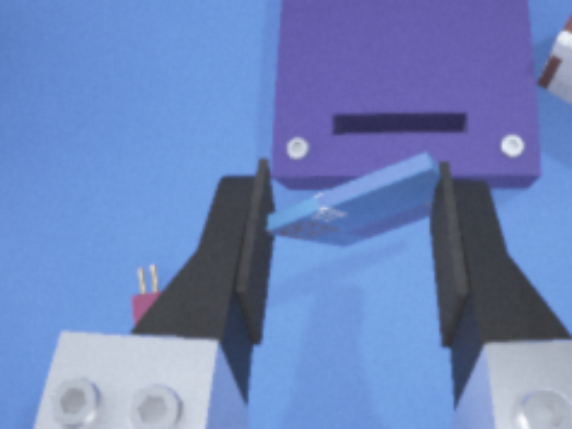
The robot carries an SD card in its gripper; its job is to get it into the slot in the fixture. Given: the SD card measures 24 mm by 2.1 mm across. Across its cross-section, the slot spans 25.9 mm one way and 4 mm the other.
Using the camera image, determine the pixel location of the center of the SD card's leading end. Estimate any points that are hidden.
(403, 220)
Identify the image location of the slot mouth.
(399, 122)
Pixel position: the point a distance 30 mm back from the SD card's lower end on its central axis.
(345, 196)
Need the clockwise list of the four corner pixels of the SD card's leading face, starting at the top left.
(342, 236), (463, 192), (467, 203), (345, 247)
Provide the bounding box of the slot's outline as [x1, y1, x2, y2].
[332, 112, 467, 134]
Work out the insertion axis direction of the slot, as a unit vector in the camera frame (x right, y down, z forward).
[0.12, 0.08, 0.99]
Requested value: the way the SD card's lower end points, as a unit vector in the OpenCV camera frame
[0.31, 0.06, 0.95]
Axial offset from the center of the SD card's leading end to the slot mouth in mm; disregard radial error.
2.4 mm
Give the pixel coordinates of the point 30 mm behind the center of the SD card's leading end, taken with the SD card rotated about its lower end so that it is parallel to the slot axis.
(389, 191)
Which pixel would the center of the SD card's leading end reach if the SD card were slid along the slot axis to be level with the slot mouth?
(403, 222)
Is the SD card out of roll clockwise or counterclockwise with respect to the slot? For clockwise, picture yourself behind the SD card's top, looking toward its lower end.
counterclockwise
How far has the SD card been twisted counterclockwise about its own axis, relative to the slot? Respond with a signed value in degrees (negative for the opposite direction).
18
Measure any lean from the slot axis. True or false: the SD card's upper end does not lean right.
true
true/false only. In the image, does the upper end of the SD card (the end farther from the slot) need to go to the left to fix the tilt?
false
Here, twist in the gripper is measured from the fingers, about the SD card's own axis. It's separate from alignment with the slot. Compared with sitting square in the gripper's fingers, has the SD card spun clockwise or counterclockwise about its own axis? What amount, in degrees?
counterclockwise, 18°
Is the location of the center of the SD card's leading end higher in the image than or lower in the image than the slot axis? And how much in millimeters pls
lower, 19.3 mm
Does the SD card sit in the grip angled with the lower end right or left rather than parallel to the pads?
right
